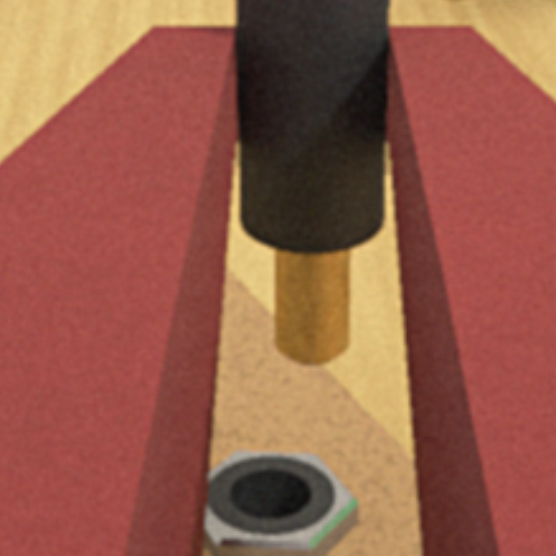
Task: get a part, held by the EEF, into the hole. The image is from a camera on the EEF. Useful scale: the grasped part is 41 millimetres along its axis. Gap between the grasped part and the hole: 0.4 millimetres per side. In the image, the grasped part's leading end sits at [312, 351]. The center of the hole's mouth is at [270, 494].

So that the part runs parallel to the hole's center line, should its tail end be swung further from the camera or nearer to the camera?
further

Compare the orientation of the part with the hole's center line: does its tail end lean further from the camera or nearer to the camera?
nearer

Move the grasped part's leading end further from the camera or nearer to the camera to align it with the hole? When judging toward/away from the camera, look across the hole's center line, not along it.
nearer

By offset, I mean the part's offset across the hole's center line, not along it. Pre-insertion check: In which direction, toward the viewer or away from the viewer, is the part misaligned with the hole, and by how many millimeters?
Away from the viewer, 1.2 mm

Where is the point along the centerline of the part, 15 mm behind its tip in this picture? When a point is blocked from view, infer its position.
[312, 167]

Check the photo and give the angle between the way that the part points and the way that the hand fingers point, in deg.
90

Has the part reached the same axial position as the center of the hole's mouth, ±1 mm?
no

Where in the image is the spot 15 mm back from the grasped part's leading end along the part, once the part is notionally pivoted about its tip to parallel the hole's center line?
[315, 162]

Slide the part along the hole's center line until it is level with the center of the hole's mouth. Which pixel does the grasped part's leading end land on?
[309, 484]

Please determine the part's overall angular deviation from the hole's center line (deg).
3
